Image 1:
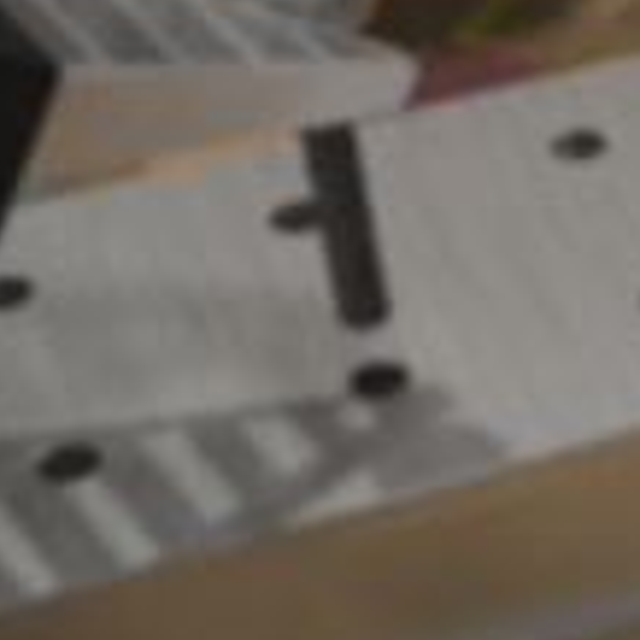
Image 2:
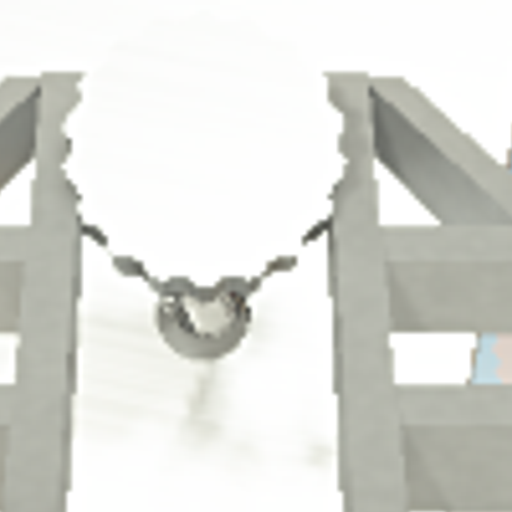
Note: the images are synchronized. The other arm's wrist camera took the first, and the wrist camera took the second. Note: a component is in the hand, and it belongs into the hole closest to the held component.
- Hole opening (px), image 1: (379, 379)
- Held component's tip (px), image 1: (365, 317)
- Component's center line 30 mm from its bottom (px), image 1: (305, 27)
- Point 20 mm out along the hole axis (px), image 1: (340, 196)
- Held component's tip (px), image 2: (203, 294)
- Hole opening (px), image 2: (203, 314)
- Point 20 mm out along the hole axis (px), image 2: (202, 249)
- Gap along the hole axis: 0.0070 m
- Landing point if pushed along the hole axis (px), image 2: (203, 315)
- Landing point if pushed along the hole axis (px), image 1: (378, 380)
